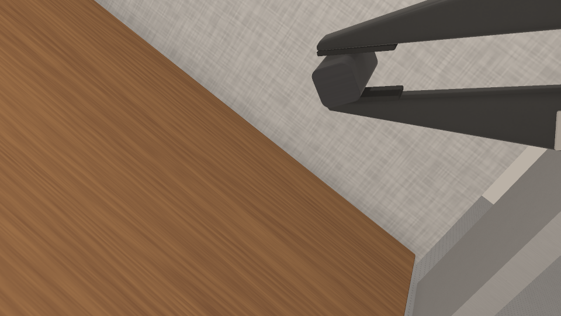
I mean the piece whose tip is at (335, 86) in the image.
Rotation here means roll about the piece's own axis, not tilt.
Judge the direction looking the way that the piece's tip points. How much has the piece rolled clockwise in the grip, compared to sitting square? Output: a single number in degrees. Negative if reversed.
12.6
